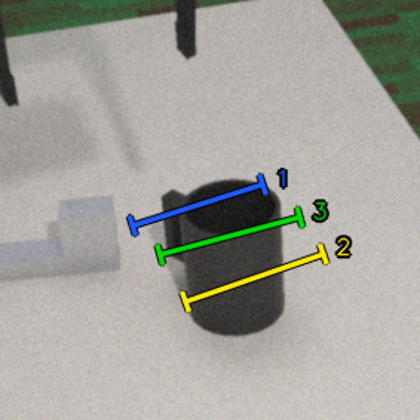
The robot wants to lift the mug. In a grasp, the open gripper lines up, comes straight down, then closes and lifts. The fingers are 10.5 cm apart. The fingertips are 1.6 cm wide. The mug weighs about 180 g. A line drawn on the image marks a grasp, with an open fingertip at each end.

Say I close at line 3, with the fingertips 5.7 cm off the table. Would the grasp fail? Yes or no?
No
